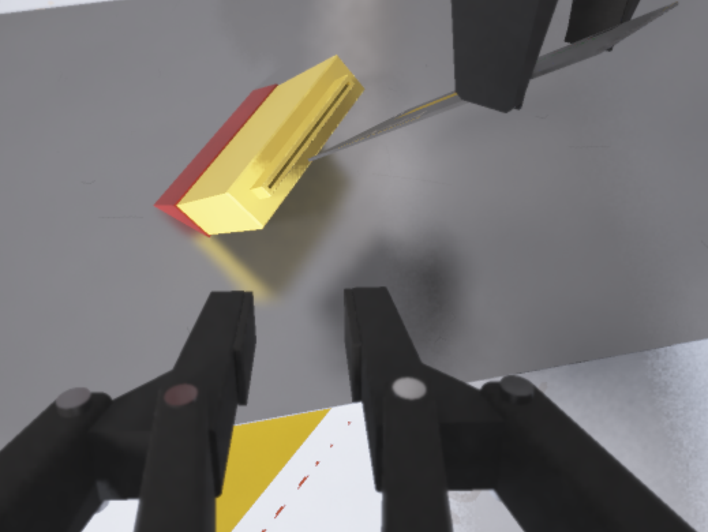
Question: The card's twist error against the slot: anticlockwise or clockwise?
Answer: The twist error is clockwise.
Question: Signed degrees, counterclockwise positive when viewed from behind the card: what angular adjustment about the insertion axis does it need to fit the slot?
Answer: +24
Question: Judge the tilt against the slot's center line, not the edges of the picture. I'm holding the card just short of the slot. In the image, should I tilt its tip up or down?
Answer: Up
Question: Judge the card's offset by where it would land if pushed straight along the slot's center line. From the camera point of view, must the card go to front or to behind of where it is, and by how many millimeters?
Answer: To front, 6.8 mm
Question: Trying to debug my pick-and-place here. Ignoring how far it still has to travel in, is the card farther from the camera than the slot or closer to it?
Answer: Farther
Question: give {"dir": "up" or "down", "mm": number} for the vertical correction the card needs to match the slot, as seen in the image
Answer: {"dir": "up", "mm": 5.9}
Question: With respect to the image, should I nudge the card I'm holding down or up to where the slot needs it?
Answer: up
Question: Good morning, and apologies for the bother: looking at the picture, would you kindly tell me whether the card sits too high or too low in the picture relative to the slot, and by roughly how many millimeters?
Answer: Too low, by 5.9 mm
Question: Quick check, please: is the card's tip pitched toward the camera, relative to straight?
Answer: Yes
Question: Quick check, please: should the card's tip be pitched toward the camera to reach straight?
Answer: No
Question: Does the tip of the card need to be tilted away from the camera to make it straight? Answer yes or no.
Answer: yes
